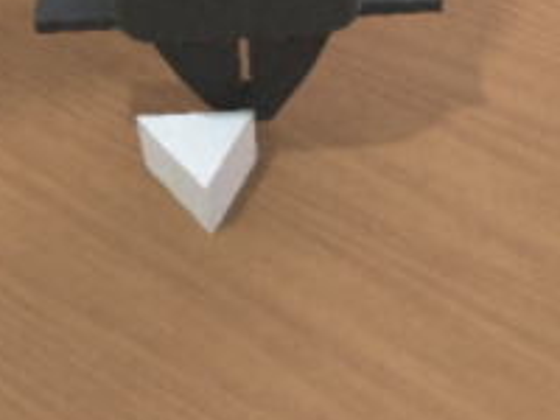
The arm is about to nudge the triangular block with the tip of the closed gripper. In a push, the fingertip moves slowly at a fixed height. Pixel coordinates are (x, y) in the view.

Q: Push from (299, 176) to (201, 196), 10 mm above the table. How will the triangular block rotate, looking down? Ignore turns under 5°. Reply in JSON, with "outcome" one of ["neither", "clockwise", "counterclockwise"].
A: {"outcome": "clockwise"}
